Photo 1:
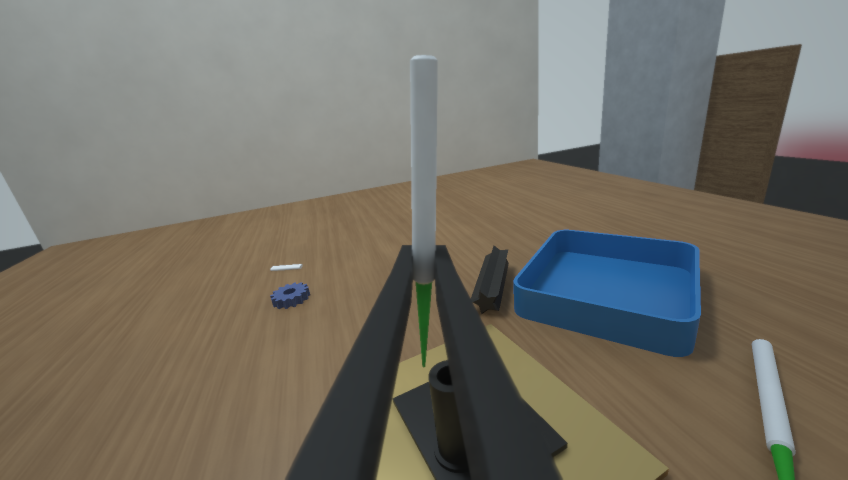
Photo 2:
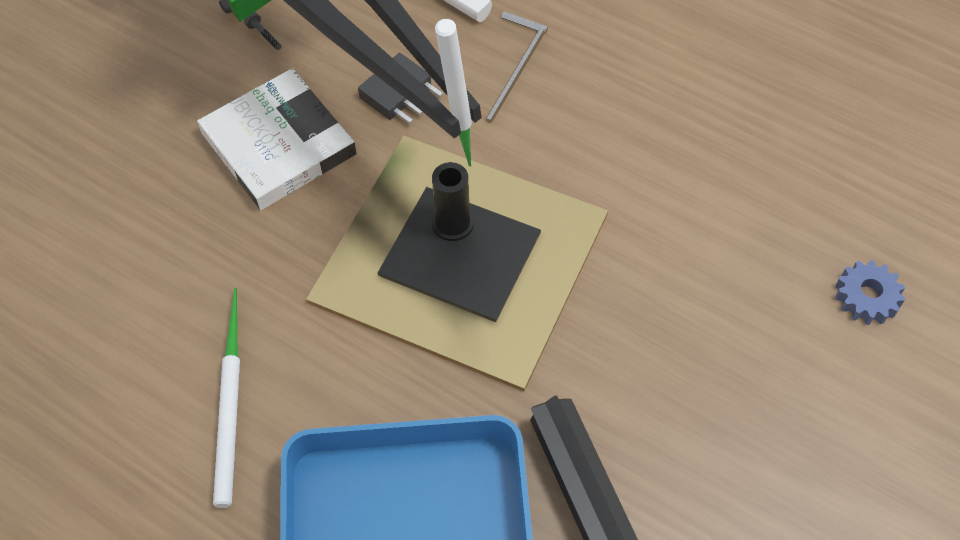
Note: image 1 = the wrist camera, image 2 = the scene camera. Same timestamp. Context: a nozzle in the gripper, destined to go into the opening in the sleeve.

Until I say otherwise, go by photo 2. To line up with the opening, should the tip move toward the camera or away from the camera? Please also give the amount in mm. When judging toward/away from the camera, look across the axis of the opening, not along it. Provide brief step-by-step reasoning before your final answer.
Photo 2: tip at [470, 165], opening at [450, 177]
Photo 1: tip at [423, 366], opening at [450, 375]
Let g be the gap along the axis, d the offset away from photo 2's camera, and s the offset to the right in photo 2
s ≈ 9.7 mm
In photo 2 it looks 5.0 mm out along the axis: 0.56 g + 0.83 d - 0.01 s = 5.0
In photo 1 it looks 4.2 mm out along the axis: 0.73 g - 0.54 d + 0.41 s = 4.2
Solving: g = 3.2 mm, d = 4.0 mm
Answer: Toward, 4.0 mm
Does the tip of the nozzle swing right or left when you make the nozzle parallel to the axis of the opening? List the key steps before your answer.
Tip at [470, 165]
50 mm back along its center line: [460, 110]
If it were straight, that would be at [467, 100]
The difference has a component of 8.1 px left
At about 2.28 px/mm, that's 8.1 / 2.28 = 3.6 mm
Its rear end leans asin(3.6 / 50) = 4° that way, so its tip points right
Answer: Left
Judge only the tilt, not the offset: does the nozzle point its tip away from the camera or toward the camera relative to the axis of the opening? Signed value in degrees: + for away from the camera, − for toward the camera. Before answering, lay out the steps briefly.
If it were straight, the nozzle would be seen about 35° from end-on
It's seen about 29° from end-on
Its rear end leans 35 - 29 = 6° toward the camera, so its tip points away from the camera
Answer: +6
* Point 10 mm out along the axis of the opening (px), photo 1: [448, 354]
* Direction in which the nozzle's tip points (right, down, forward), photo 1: [0.00, 0.94, 0.33]
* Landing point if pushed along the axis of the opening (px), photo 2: [470, 169]
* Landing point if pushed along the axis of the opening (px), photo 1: [424, 372]
